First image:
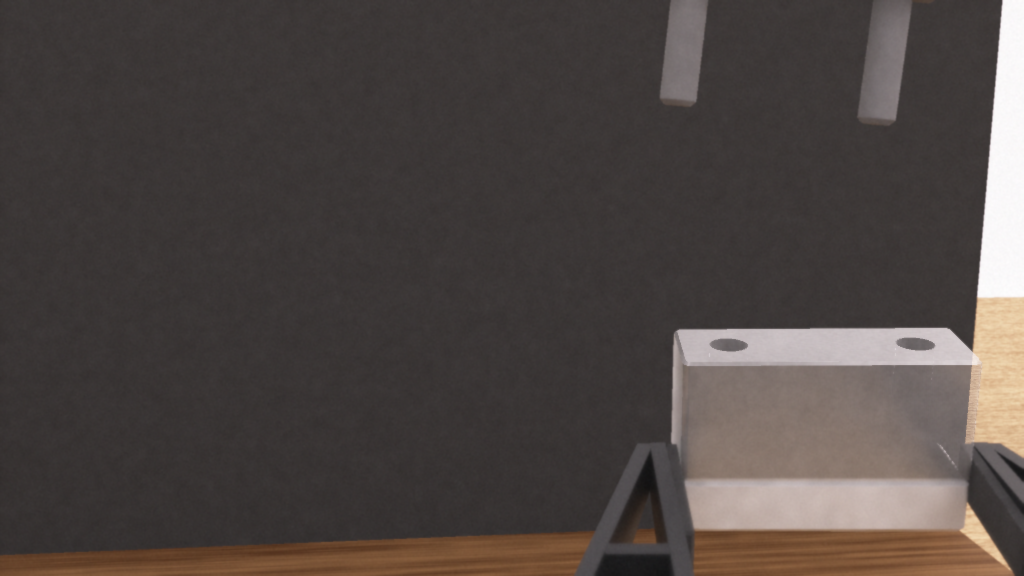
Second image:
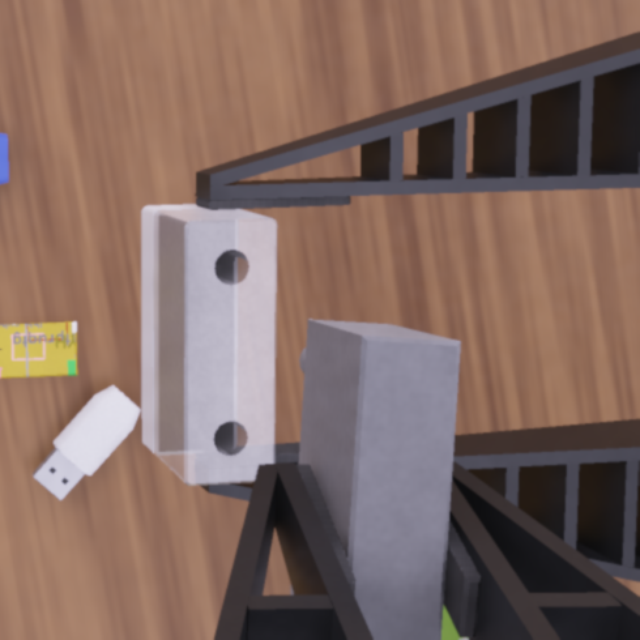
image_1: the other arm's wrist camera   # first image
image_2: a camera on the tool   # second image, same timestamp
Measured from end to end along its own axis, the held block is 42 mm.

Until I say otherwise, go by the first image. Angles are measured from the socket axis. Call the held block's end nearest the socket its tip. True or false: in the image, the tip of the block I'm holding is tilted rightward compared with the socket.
False

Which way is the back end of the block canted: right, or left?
It's canted right.

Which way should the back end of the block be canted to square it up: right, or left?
It should be canted left.

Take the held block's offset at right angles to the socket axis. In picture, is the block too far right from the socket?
No

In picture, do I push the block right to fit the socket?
Yes

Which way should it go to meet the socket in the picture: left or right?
Right

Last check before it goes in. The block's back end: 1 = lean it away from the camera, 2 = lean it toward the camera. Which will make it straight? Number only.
2
